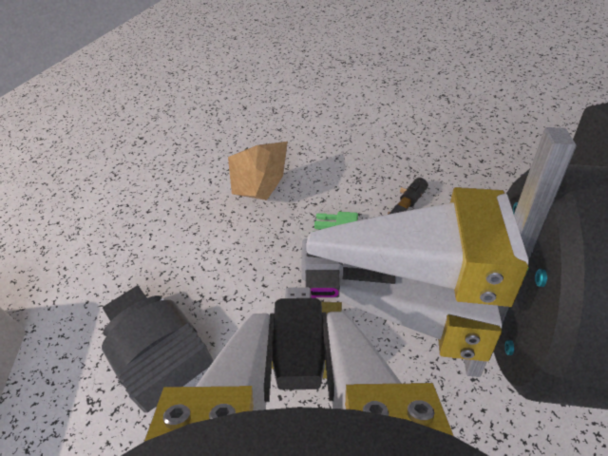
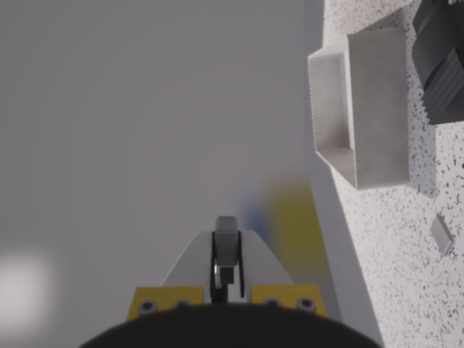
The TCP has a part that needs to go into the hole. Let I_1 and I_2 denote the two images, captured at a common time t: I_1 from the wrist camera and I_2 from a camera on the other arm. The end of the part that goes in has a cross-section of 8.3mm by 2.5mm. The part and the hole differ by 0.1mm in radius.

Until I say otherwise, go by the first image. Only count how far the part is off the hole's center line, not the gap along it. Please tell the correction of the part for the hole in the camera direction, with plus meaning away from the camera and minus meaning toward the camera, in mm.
+3.6 mm
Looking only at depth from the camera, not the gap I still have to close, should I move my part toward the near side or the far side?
Toward the far side.
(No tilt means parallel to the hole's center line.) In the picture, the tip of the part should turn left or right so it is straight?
right
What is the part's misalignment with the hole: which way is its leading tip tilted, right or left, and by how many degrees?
Left, 2 degrees
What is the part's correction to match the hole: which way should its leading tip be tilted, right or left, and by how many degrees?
Right, 2 degrees
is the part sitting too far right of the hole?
no
